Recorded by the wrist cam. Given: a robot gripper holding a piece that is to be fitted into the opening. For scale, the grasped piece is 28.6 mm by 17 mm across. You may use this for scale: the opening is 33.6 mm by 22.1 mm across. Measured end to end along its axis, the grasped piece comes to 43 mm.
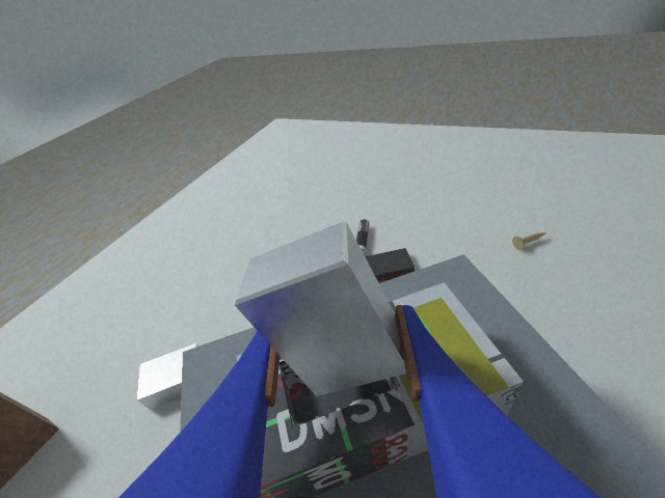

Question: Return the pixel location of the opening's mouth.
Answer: x=335, y=373
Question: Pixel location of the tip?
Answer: x=360, y=361
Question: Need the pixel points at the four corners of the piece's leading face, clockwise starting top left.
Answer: x=321, y=351, x=399, y=329, x=407, y=372, x=320, y=394
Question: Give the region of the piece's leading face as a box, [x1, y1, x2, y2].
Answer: [320, 329, 407, 394]
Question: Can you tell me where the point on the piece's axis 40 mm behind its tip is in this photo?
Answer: x=297, y=268
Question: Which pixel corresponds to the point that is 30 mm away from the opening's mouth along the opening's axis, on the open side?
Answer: x=318, y=316
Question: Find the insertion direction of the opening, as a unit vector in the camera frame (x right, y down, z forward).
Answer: [0.16, 0.72, 0.67]
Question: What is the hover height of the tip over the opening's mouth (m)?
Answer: 0.0048 m
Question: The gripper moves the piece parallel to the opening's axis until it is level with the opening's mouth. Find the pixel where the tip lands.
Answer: x=362, y=368
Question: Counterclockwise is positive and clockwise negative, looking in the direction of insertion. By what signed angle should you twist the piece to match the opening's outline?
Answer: +16°
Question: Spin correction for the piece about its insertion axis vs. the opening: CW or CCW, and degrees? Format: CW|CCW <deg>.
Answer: CCW 16
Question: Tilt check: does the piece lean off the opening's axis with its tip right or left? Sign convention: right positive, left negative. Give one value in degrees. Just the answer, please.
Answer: 15
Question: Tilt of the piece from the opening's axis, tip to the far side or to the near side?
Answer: Near side
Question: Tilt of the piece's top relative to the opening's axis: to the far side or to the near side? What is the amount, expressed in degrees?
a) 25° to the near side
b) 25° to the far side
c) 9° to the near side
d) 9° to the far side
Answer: d
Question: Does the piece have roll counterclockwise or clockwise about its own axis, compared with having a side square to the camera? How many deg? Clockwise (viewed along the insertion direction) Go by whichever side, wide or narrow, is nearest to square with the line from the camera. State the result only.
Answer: Clockwise, 25°
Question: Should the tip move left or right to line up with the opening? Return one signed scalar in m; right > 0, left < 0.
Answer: -0.0084
